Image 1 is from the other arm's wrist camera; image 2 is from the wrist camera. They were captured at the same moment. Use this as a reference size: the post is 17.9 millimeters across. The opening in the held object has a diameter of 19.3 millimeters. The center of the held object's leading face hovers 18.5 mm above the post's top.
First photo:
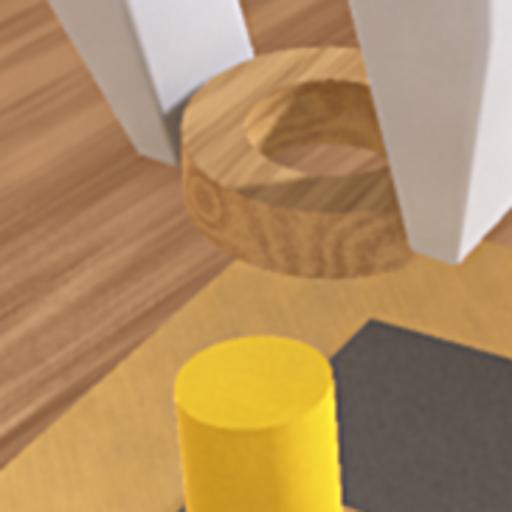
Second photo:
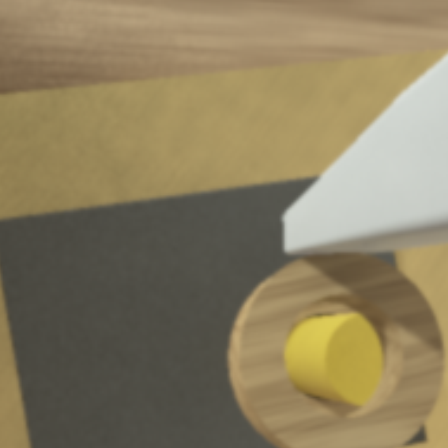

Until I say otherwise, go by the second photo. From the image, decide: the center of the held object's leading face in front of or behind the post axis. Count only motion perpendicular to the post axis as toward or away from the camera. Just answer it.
in front

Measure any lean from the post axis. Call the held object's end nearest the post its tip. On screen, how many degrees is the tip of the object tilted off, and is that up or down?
6°, down
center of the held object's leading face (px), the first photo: (330, 192)
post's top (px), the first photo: (253, 381)
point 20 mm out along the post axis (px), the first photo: (240, 234)
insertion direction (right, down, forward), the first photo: [-0.02, 0.87, 0.50]
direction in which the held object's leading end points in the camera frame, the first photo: [-0.10, 0.83, 0.54]
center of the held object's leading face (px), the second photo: (327, 359)
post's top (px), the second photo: (370, 359)
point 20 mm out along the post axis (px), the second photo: (411, 362)
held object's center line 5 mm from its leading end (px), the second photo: (337, 357)
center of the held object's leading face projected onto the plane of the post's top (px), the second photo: (298, 357)
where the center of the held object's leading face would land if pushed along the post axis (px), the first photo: (339, 325)

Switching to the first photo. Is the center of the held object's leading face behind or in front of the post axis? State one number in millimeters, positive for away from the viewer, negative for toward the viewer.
9.7

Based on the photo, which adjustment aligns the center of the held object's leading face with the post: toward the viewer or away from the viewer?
toward
